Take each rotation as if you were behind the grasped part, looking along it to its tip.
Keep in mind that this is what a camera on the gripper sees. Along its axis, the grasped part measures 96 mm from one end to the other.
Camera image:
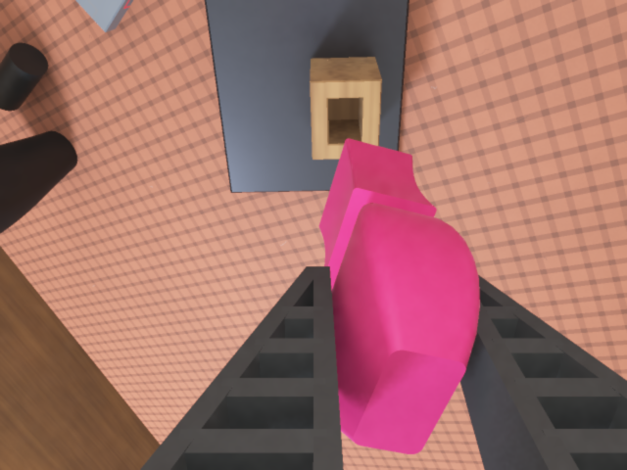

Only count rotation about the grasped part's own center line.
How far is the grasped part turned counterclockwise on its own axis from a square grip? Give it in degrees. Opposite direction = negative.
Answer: -15
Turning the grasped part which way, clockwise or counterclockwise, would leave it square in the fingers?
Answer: Counterclockwise
